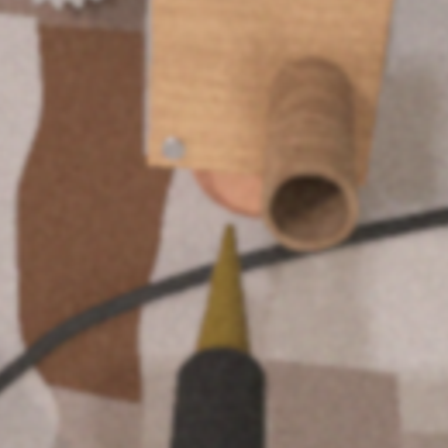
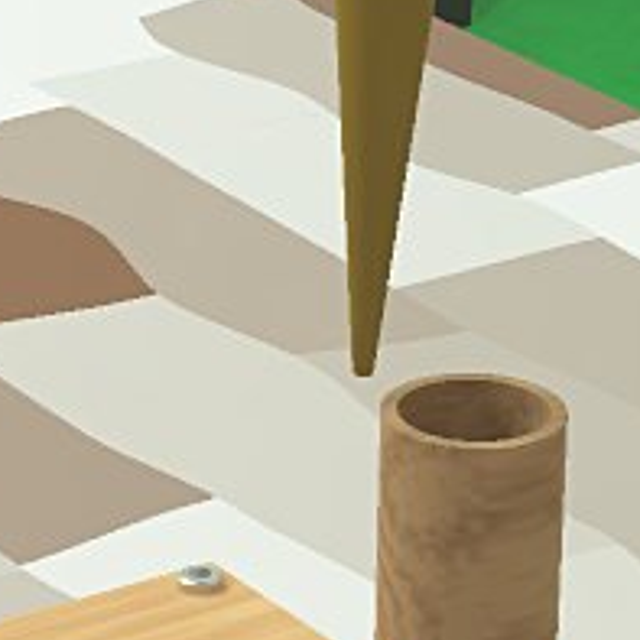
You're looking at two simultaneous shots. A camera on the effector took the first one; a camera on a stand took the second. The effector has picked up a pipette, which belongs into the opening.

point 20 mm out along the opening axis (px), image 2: [480, 215]
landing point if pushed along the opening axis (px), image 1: [232, 205]
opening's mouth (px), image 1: [309, 209]

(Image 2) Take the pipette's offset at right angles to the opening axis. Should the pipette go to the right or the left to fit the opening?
It should go to the right.
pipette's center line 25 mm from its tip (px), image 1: [225, 312]
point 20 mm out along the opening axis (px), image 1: [308, 270]
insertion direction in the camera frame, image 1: [-0.01, -0.61, 0.79]
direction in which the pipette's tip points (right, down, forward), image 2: [-0.03, 0.92, 0.39]
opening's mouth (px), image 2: [473, 410]

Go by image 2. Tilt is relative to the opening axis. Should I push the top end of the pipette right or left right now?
Left

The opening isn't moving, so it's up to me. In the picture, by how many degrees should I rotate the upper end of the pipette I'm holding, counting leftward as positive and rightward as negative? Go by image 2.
2°
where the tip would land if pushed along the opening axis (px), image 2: [361, 445]
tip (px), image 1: [229, 227]

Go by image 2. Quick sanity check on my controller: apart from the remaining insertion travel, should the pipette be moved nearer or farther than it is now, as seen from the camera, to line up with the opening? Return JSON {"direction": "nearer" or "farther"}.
{"direction": "farther"}

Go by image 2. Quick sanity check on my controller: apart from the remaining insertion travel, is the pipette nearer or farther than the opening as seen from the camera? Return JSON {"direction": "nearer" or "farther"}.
{"direction": "nearer"}
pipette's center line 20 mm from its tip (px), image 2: [374, 170]
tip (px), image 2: [362, 372]

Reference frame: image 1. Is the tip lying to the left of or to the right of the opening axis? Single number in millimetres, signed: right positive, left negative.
-14

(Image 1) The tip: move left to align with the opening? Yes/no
no
